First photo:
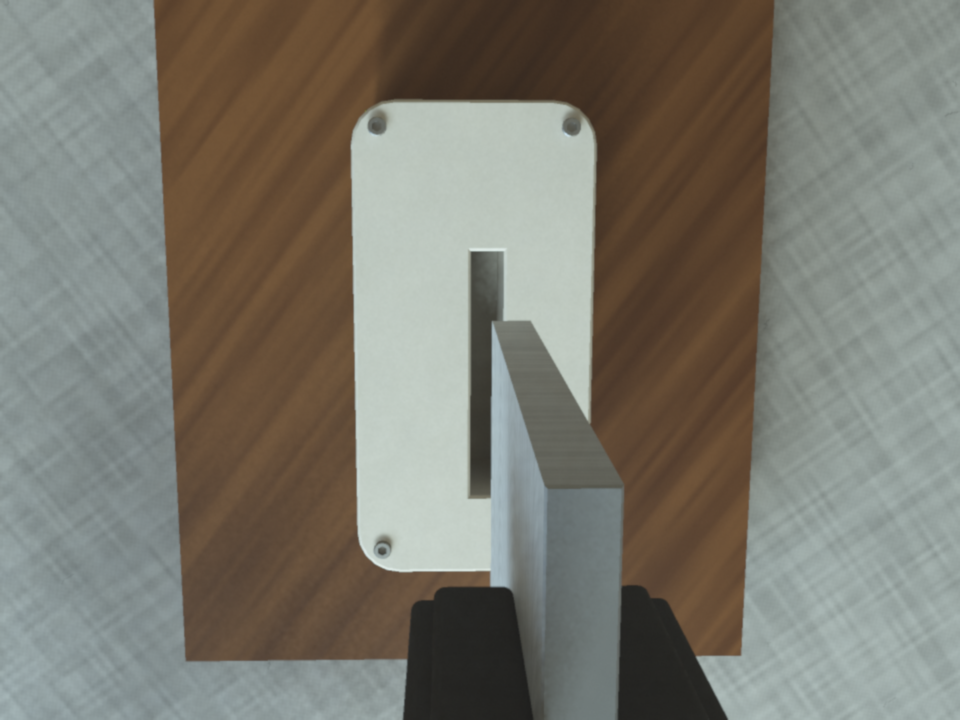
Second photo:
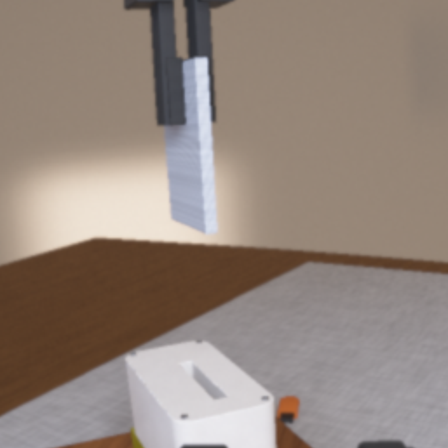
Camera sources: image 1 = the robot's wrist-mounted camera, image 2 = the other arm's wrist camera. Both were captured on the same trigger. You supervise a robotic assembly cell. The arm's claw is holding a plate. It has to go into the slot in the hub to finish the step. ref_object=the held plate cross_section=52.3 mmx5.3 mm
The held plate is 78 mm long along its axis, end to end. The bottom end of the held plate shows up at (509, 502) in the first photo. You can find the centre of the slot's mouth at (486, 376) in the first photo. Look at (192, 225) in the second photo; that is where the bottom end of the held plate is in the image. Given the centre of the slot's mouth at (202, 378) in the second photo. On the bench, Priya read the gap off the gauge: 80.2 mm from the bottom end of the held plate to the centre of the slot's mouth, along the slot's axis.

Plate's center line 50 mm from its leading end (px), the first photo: (541, 662)
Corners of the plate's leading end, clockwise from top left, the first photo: (492, 320), (530, 320), (526, 672), (490, 672)
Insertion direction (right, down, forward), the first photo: [-0.03, -0.18, 0.98]
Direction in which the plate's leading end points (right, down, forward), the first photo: [-0.03, -0.18, 0.98]
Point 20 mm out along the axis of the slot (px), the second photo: (199, 342)
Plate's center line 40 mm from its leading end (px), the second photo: (186, 142)
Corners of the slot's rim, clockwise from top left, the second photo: (179, 363), (191, 361), (228, 396), (214, 399)
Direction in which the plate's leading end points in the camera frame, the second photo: [0.05, 0.96, 0.28]
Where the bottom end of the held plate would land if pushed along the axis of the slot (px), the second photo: (204, 380)
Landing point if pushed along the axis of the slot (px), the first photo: (487, 387)
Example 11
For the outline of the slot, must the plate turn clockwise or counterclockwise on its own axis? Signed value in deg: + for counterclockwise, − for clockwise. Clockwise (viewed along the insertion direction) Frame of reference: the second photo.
0
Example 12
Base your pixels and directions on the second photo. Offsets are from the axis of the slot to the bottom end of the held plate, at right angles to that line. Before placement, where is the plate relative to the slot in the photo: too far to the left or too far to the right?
It's too far to the right.
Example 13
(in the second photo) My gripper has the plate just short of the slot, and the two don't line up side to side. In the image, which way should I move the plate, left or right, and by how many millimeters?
Left, 1 mm
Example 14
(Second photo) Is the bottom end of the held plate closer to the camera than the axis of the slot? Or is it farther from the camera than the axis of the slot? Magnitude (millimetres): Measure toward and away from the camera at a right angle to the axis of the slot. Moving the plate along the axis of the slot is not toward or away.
Closer, 2 mm
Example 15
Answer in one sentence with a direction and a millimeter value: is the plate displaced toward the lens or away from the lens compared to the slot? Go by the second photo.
It is displaced 2 mm toward the lens.
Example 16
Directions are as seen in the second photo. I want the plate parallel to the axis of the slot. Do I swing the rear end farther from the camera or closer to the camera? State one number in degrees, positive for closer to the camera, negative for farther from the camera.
0
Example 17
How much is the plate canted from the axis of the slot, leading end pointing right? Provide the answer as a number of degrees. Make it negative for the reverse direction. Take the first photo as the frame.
0
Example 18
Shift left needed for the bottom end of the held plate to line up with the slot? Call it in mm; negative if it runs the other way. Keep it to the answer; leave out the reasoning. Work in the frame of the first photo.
0
